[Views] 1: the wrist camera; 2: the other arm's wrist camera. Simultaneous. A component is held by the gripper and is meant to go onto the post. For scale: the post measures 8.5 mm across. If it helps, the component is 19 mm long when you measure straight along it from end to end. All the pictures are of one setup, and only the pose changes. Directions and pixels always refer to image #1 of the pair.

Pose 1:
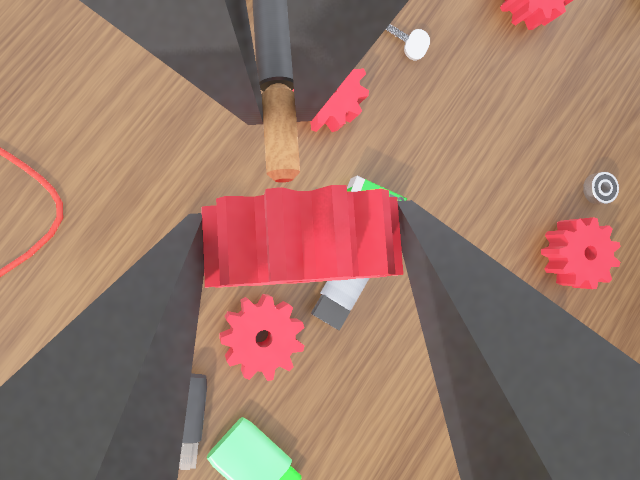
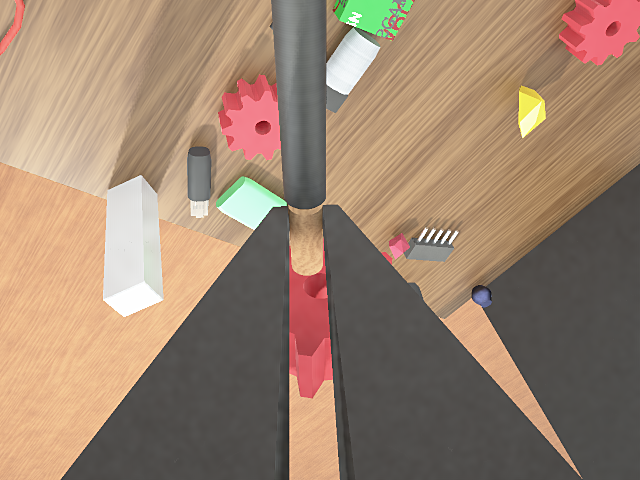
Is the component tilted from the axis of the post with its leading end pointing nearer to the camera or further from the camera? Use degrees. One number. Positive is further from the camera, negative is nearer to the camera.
0

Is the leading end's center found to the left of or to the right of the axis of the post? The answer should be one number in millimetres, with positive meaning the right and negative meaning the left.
4
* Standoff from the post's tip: 7 mm

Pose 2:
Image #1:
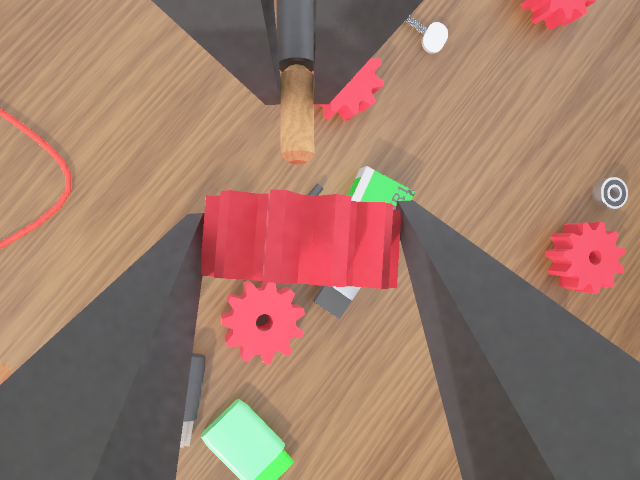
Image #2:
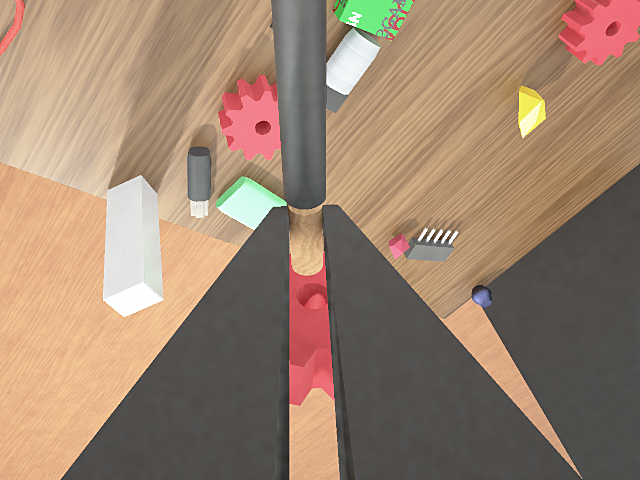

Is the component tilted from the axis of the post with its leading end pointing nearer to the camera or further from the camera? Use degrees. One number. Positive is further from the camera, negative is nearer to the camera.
-1

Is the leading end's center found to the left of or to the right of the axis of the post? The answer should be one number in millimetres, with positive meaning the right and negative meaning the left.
1

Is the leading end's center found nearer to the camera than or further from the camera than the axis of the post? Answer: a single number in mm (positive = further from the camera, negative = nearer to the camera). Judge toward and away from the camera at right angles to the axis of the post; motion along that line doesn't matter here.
0
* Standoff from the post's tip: 11 mm

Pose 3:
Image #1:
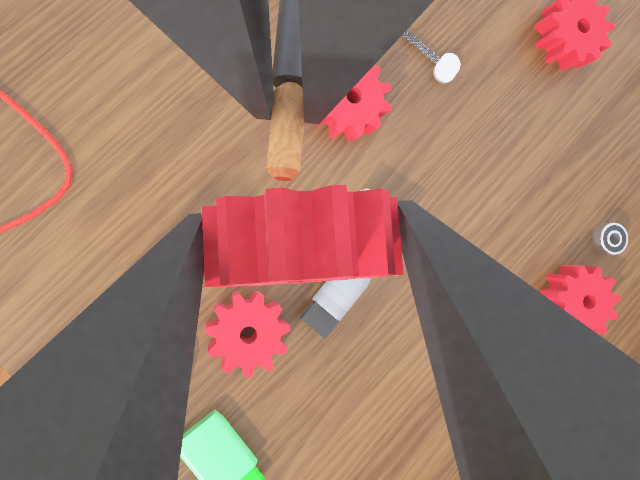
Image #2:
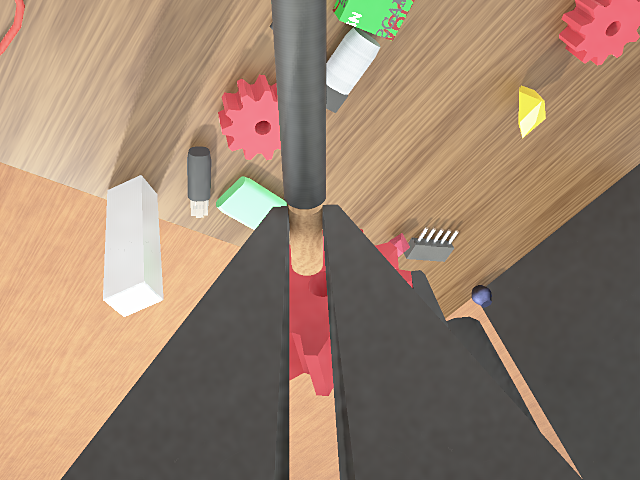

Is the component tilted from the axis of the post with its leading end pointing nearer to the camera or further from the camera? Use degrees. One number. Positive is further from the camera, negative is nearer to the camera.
0

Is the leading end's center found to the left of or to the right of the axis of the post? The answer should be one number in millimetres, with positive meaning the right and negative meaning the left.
5

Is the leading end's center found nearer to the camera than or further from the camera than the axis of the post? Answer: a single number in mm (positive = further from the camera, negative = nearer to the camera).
0
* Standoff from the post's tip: 6 mm

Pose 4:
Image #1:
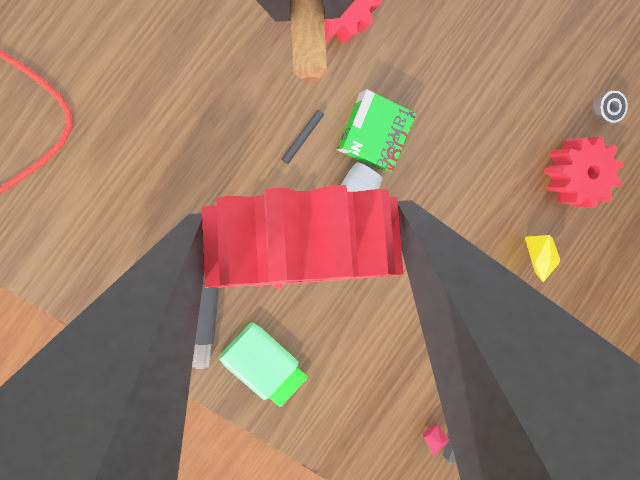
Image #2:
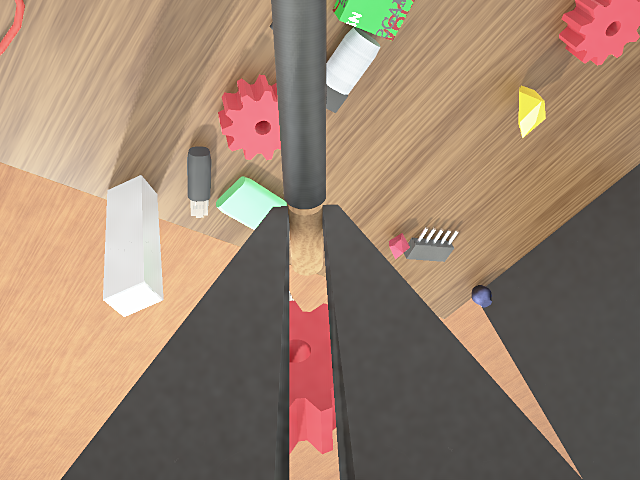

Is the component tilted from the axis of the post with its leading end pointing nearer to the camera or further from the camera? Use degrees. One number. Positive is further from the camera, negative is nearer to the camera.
8

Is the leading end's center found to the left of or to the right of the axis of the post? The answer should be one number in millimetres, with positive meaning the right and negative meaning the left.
-5

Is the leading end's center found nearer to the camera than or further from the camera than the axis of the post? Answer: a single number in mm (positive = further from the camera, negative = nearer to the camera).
-3
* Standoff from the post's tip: 32 mm

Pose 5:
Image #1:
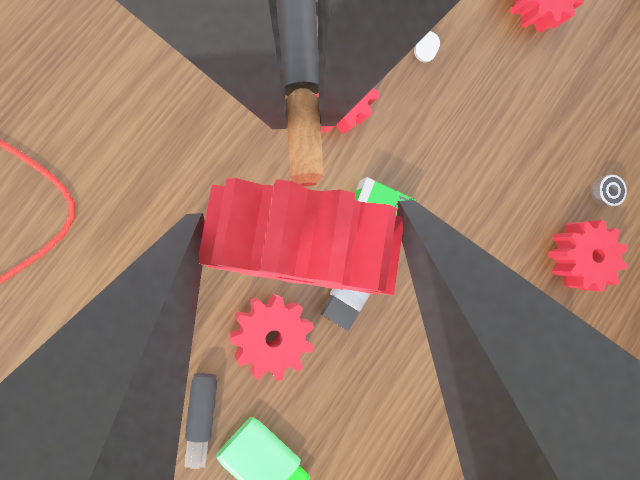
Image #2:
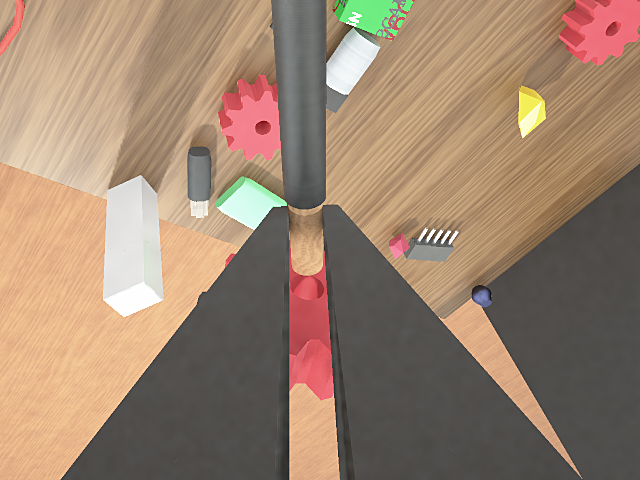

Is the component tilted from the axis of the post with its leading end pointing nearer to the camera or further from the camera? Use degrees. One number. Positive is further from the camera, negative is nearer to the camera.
1

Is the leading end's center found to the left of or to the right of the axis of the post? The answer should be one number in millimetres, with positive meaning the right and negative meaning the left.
0

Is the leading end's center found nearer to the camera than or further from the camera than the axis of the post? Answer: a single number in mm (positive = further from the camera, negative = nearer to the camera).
-1
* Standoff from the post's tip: 5 mm
